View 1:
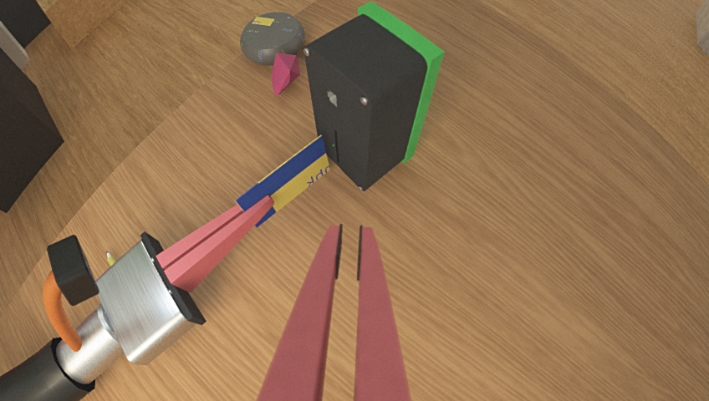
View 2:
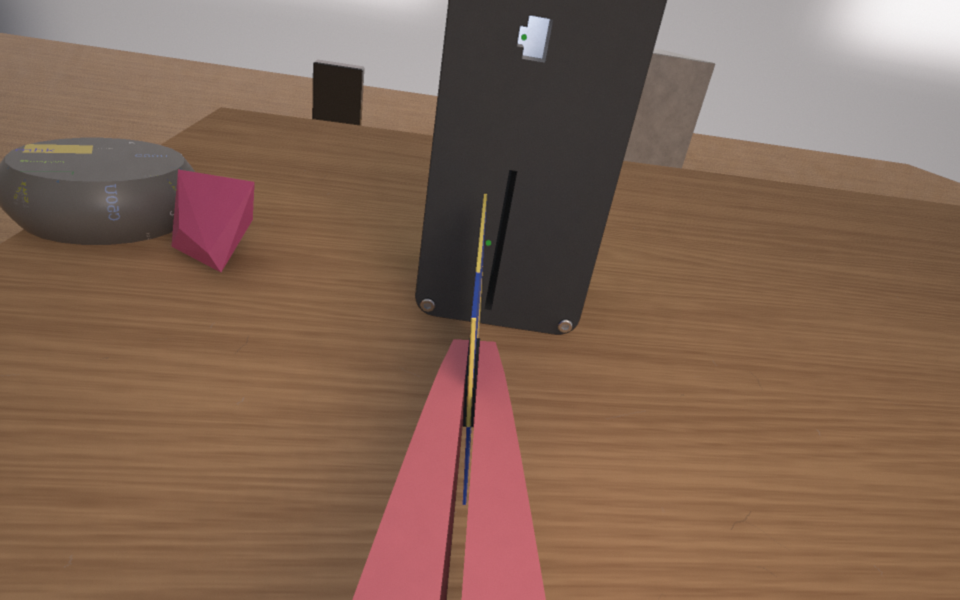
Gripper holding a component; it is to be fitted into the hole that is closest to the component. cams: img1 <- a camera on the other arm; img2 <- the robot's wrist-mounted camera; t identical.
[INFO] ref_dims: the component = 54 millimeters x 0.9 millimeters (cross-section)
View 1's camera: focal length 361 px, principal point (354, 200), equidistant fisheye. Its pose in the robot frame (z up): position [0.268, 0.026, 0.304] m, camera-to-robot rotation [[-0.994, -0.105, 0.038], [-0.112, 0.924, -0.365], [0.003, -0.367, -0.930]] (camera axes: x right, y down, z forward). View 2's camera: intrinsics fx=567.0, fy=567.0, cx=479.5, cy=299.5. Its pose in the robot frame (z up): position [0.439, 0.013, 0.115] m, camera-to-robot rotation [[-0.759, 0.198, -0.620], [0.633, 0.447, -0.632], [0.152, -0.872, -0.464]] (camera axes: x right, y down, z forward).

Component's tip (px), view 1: (326, 153)
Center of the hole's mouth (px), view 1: (337, 148)
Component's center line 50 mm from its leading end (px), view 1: (280, 188)
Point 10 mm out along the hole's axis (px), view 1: (328, 155)
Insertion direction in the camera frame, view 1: [0.75, -0.62, 0.25]
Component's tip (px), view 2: (481, 266)
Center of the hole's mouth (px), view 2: (499, 244)
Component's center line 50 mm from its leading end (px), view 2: (475, 338)
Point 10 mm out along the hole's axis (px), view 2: (499, 255)
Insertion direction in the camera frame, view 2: [0.04, -0.46, 0.88]
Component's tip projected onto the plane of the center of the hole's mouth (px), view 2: (482, 257)
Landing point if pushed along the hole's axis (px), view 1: (333, 148)

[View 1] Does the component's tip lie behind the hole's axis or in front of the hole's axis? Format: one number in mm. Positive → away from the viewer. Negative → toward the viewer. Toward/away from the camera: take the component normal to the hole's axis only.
8.0

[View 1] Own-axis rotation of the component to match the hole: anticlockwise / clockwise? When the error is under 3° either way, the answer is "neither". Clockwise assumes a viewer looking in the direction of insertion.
Clockwise

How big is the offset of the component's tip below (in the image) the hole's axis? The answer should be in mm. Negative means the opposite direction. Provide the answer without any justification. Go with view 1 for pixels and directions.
-2.4

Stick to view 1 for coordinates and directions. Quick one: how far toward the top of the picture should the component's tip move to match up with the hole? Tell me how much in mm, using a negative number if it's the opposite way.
-2.4
